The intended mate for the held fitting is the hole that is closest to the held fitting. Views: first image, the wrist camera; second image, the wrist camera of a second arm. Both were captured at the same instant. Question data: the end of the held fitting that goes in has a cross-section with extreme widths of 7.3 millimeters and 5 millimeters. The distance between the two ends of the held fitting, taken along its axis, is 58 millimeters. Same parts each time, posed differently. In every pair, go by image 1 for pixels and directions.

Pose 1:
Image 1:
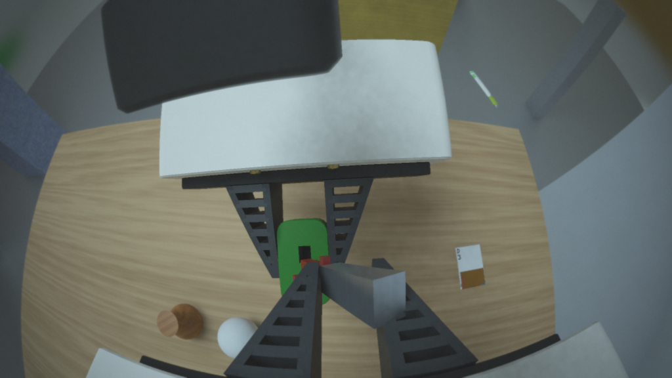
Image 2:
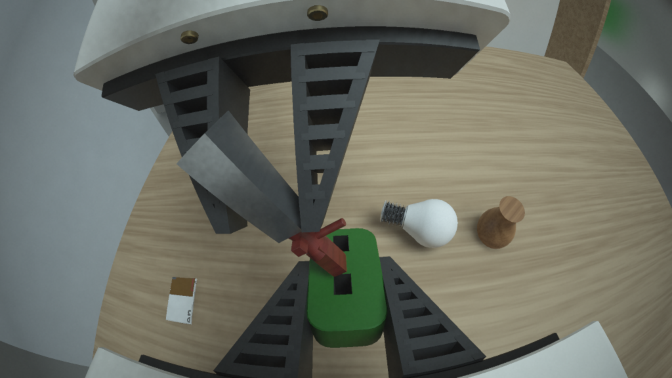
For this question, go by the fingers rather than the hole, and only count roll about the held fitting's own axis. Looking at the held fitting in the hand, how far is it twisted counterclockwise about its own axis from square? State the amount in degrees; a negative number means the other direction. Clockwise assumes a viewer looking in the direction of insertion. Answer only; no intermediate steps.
0

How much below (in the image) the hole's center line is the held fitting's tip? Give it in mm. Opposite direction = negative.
5.3

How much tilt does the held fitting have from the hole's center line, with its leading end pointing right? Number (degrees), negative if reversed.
-32

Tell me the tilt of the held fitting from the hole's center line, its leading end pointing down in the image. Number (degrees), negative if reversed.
2

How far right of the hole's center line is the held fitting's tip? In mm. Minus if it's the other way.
0.6
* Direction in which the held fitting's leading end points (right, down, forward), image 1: [-0.50, 0.10, 0.86]

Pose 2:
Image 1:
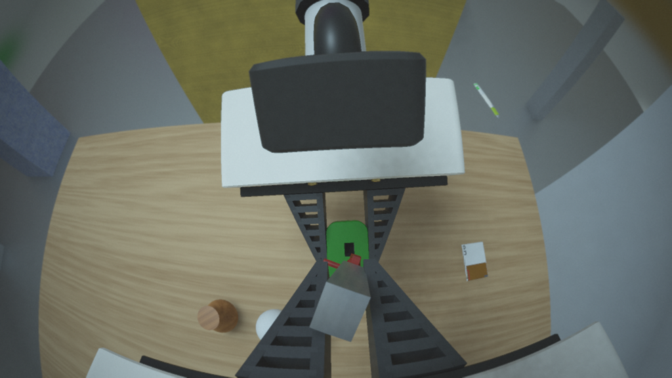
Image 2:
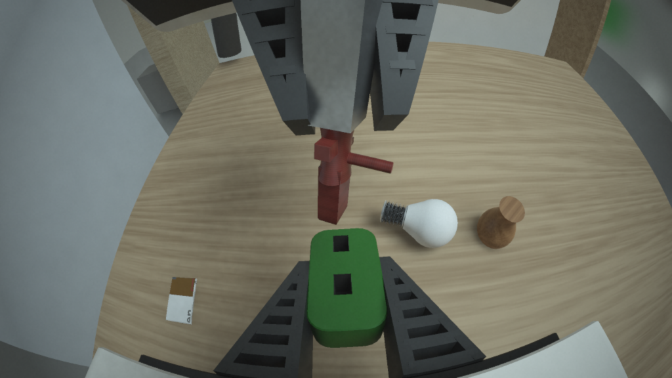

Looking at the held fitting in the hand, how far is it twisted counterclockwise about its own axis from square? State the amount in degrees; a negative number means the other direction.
-22

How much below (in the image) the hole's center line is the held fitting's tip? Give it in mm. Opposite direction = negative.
1.1

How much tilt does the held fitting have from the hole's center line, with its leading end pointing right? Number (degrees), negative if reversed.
6

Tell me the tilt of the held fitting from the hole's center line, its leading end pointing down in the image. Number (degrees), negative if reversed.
-2

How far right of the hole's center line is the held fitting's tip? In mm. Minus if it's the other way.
1.4
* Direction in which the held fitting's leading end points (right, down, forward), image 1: [0.13, 0.05, 0.99]
